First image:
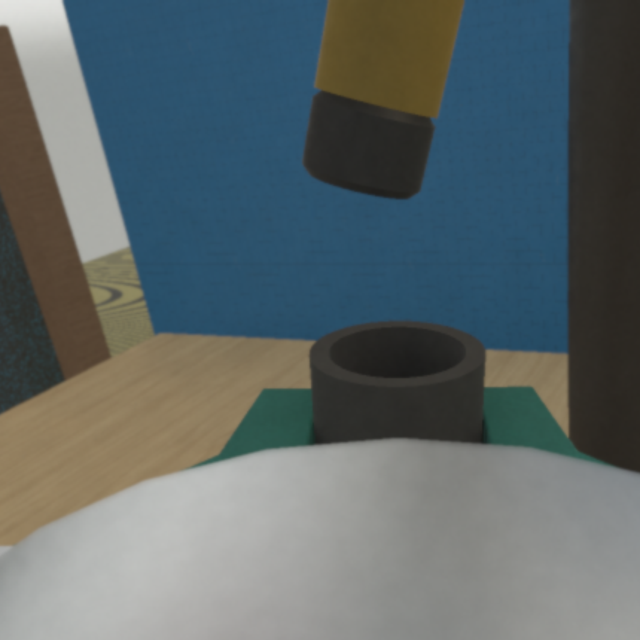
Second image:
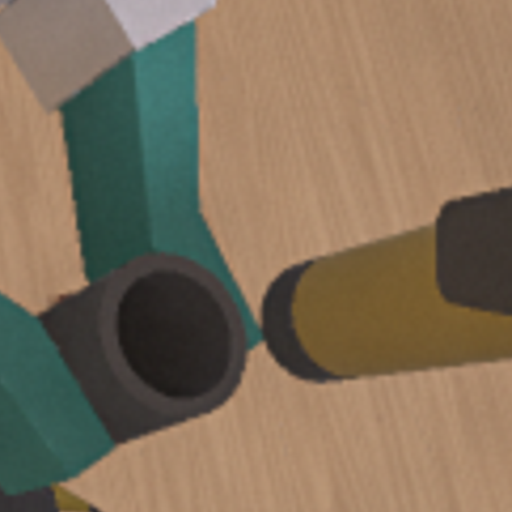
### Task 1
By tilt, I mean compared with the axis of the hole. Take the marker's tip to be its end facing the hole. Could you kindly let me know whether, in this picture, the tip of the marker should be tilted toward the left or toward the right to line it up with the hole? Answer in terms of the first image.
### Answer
The tip should be tilted toward the right.

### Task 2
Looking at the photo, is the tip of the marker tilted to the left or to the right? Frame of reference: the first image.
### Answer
To the left.

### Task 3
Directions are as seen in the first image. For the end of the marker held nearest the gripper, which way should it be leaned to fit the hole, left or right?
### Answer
left

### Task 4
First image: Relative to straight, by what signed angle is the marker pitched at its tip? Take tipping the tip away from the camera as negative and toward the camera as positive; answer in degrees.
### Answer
+2°

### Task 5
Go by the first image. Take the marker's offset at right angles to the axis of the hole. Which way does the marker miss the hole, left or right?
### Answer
left

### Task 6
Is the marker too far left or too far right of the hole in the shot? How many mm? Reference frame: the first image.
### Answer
Left, 4.0 mm

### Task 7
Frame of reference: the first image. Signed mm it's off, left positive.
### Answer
4.0 mm

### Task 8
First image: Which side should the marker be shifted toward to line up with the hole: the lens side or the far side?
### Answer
the lens side

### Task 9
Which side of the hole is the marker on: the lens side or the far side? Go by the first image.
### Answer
the far side
